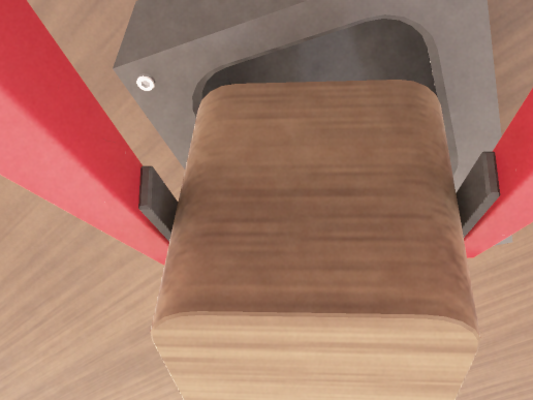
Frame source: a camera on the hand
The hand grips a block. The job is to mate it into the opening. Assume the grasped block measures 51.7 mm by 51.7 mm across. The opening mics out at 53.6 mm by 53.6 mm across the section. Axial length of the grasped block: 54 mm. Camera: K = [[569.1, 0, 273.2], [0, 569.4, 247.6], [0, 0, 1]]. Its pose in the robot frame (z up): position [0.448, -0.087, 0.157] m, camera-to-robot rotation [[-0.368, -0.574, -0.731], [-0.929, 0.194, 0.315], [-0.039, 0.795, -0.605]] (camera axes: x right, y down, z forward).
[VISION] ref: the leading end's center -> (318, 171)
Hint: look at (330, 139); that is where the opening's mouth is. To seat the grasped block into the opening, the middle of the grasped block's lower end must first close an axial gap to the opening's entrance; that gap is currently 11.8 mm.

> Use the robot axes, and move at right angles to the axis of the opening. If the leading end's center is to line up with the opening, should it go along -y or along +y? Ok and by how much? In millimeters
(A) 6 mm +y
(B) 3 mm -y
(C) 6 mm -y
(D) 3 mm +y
B

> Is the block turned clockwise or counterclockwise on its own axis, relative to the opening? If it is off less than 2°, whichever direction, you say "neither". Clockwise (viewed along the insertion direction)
clockwise

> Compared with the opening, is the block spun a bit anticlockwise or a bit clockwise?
clockwise

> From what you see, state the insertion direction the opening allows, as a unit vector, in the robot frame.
[0.00, 0.00, -1.00]

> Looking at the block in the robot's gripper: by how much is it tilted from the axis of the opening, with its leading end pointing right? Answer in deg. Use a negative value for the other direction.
1

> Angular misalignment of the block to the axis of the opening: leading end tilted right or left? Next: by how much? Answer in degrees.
right, 1°

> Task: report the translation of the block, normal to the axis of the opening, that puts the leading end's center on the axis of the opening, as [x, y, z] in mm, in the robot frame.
[-1.7, -2.8, 0.0]

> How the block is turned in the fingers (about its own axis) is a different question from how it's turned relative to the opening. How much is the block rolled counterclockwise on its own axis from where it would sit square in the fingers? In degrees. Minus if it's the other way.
0

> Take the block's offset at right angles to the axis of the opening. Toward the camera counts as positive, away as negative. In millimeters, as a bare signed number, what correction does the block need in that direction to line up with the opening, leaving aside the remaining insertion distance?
-1

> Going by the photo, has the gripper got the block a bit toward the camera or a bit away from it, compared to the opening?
A bit toward the camera, 1 mm.

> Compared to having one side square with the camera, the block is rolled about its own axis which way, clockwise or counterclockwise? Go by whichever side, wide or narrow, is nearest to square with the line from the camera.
counterclockwise

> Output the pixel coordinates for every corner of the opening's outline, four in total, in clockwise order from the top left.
(184, 86), (419, 10), (455, 185), (270, 226)

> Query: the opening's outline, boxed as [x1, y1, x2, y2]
[184, 10, 455, 226]

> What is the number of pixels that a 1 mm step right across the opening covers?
4.0

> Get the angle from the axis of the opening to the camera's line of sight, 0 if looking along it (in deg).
42°

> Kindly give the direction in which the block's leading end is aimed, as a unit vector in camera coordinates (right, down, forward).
[0.06, -0.80, 0.59]

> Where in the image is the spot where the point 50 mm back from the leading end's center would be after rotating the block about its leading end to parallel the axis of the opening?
(320, 365)

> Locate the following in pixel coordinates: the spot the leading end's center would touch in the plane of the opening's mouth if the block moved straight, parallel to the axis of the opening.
(317, 137)
